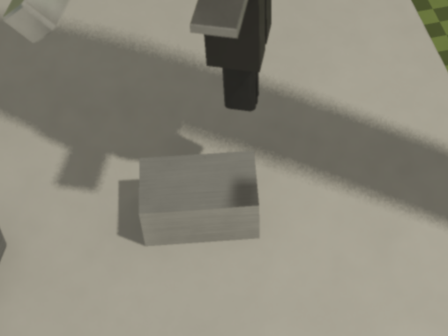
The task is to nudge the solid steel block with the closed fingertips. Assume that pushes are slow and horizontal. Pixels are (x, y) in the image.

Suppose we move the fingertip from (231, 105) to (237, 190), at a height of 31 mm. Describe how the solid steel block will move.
It slides, and turns clockwise by about 40° (seen from above).
